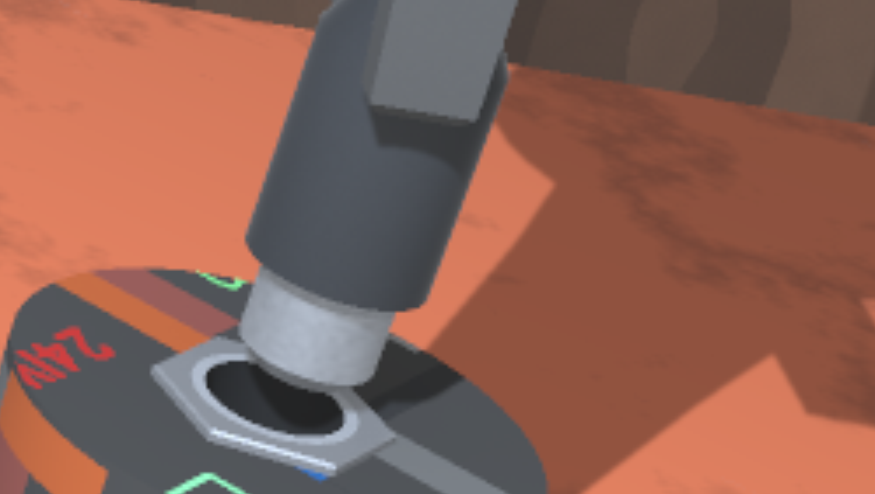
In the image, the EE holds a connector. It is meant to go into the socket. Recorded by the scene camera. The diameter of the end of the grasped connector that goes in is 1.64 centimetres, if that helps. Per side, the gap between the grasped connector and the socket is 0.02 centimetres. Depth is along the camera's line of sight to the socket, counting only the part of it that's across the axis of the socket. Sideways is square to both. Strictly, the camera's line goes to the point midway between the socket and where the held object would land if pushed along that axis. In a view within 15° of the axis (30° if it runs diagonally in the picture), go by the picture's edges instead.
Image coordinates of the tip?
(299, 367)
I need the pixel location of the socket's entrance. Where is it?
(274, 398)
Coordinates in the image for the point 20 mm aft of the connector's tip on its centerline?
(352, 220)
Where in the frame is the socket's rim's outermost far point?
(284, 369)
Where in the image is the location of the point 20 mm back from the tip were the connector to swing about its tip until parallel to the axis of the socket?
(349, 221)
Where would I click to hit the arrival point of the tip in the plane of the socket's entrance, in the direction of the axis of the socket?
(292, 388)
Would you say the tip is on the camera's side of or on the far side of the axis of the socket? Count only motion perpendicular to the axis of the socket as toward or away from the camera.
far side
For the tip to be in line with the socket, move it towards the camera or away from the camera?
towards
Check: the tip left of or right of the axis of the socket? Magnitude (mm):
1.6 mm right
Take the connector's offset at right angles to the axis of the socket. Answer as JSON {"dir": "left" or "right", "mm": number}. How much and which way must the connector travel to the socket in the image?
{"dir": "left", "mm": 1.6}
